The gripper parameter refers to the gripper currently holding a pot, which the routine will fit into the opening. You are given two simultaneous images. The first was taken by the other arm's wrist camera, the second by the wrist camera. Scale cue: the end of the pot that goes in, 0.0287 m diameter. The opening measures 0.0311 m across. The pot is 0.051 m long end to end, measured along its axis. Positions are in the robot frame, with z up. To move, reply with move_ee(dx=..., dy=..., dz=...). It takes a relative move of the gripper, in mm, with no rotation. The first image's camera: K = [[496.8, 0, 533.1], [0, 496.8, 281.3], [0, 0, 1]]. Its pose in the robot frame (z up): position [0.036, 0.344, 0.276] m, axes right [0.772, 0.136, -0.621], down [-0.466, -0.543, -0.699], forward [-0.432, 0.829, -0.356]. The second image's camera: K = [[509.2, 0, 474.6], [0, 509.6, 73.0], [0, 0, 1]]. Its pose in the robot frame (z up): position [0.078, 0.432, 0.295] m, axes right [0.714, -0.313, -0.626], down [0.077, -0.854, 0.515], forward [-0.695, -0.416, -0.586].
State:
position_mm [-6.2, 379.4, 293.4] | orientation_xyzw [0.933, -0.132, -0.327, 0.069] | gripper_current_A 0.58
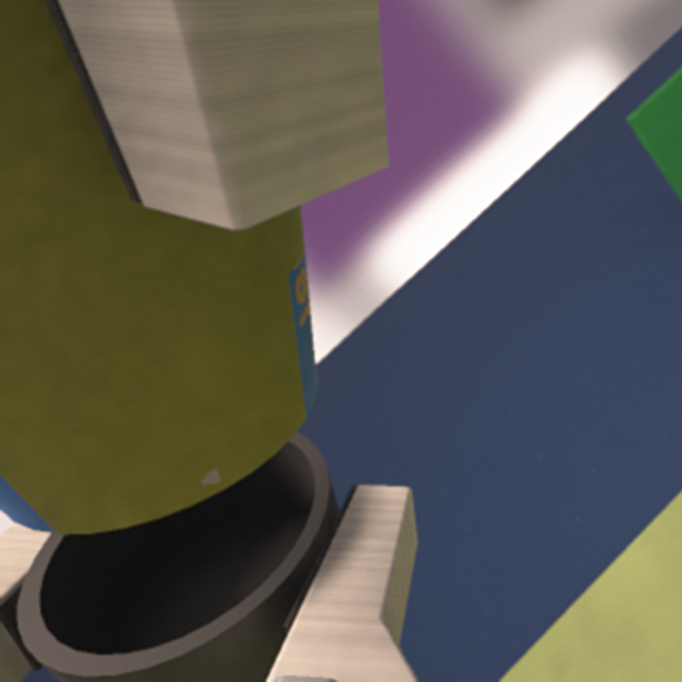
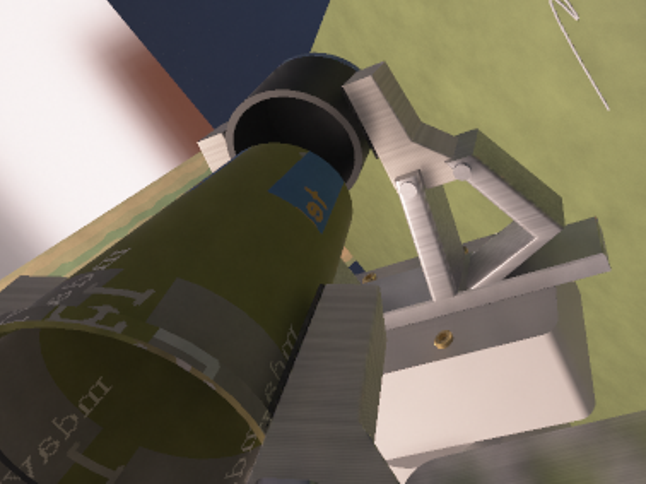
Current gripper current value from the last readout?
0.58 A
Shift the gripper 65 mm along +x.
move_ee(dx=65.0, dy=0.0, dz=0.0)
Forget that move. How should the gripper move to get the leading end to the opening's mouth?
move_ee(dx=-19.0, dy=-0.2, dz=-12.4)
